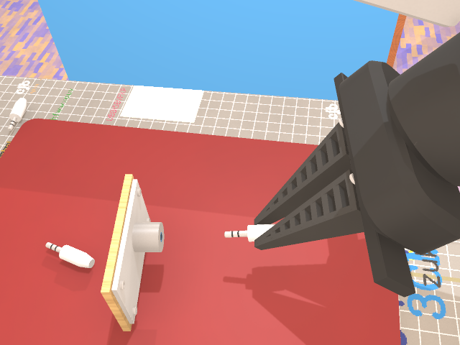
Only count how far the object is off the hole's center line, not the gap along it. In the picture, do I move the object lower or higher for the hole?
Move it lower in the picture.

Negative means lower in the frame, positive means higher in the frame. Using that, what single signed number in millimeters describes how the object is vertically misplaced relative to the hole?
+1.1 mm

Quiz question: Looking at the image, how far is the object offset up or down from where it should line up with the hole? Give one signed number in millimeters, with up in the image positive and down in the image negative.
+1.1 mm
